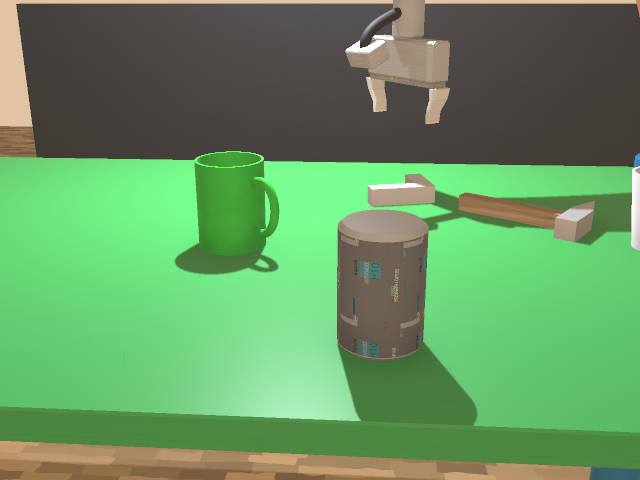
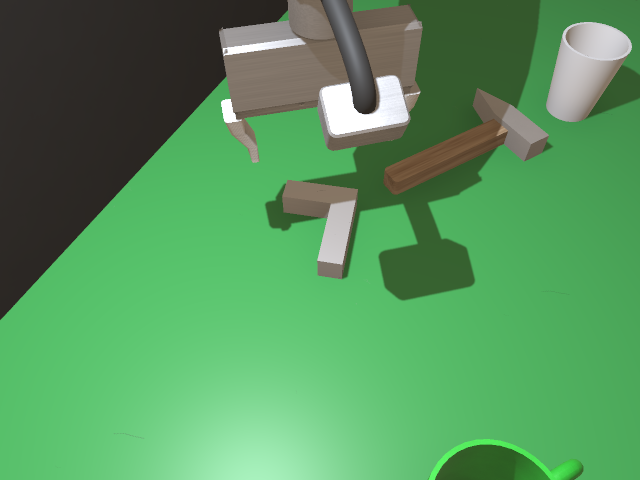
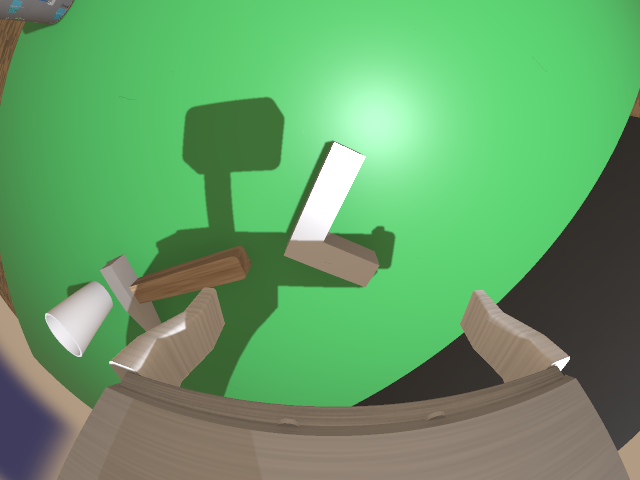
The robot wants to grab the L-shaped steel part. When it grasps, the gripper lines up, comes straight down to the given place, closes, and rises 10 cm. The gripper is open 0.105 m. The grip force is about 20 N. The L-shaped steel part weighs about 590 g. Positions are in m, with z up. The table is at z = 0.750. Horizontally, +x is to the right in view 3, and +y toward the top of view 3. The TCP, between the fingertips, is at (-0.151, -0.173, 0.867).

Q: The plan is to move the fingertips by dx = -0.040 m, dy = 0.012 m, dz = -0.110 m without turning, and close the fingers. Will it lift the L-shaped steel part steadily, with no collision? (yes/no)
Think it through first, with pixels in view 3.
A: Open fingertips: (222, 203) and (355, 203)
Their height above the table: 0.007 m
Way in: clear.
The fingers overlap it by 0.017 m from their tips.
Width at the pads: 0.022 m
Once gripped, the pads press on it head-on.
Weight: about 590 g
Center of mass: (330, 224), 0.017 m horizontally from the middle of where it's gripped
The pads can hold that.
Answer: yes

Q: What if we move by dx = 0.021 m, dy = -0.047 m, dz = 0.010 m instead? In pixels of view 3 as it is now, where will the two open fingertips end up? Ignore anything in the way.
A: (277, 393) and (474, 381)

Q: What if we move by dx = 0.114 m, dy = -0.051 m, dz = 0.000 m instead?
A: (448, 374) and (561, 346)

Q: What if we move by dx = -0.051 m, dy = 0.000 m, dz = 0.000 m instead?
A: (131, 296) and (351, 315)

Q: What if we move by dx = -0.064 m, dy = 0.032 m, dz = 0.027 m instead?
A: (53, 263) and (314, 288)
